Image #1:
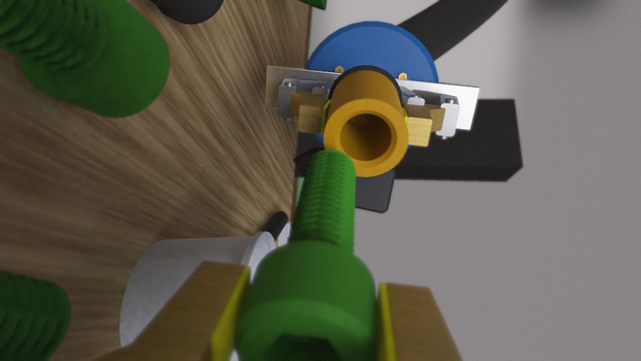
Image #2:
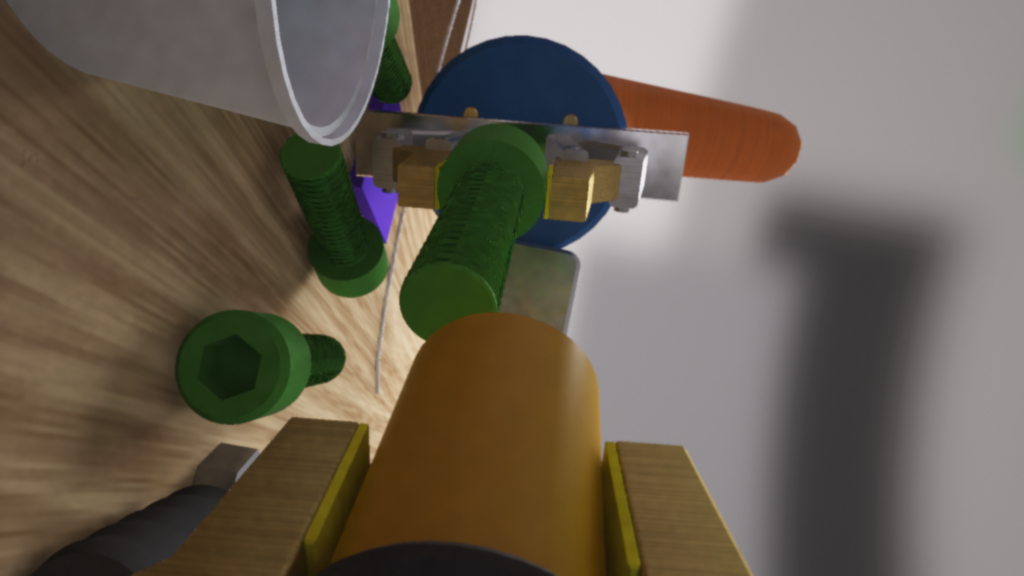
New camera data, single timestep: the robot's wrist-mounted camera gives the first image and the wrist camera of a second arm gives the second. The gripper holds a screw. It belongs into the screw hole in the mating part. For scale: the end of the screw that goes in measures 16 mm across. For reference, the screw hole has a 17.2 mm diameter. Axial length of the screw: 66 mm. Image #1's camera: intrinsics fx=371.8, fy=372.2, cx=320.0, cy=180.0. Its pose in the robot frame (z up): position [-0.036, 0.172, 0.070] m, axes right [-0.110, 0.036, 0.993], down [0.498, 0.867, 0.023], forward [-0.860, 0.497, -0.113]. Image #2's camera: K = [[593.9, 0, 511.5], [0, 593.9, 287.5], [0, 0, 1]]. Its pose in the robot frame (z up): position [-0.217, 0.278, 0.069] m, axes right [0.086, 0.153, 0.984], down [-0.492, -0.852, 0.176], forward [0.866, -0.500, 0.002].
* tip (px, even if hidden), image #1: [331, 170]
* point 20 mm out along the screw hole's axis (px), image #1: [366, 168]
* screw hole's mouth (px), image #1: [365, 140]
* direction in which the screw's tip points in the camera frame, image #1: [0.09, -0.50, 0.86]
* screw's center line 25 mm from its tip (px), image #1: [324, 216]
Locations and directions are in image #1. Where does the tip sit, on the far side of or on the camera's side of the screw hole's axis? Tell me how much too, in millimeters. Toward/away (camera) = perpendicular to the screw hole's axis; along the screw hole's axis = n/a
7.4 mm to the far side
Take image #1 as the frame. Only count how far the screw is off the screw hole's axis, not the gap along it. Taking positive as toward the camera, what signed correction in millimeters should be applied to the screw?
+7.4 mm
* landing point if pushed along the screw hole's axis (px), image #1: [333, 158]
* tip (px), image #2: [447, 309]
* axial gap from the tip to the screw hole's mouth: 8.9 mm
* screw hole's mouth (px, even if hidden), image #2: [503, 392]
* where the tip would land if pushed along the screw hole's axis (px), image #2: [434, 341]
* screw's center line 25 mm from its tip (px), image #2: [472, 240]
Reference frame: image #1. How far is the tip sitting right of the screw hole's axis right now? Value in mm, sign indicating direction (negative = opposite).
-10.4
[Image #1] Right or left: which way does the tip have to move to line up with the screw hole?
right
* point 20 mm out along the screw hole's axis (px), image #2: [516, 319]
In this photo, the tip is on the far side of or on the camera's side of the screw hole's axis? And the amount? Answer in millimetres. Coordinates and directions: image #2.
5.8 mm to the camera's side
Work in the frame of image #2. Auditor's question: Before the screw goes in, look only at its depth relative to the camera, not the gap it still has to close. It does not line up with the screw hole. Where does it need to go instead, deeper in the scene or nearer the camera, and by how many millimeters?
Deeper in the scene, 5.8 mm
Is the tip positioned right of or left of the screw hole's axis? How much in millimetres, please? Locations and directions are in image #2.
11.4 mm left
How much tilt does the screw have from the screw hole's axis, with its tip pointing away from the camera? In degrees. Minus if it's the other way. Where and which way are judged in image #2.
0
